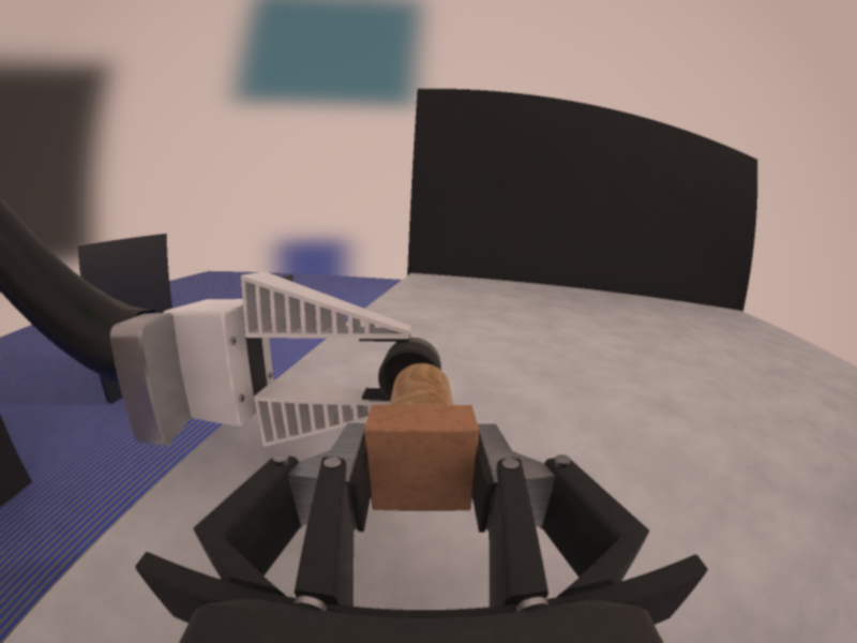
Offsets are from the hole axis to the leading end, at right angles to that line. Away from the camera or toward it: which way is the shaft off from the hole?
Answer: away
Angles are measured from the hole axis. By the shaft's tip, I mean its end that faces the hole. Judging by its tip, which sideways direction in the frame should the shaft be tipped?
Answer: Right
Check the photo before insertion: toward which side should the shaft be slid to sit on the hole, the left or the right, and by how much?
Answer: The left, 7 mm
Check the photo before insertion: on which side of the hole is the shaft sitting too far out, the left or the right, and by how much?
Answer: The right, 7 mm
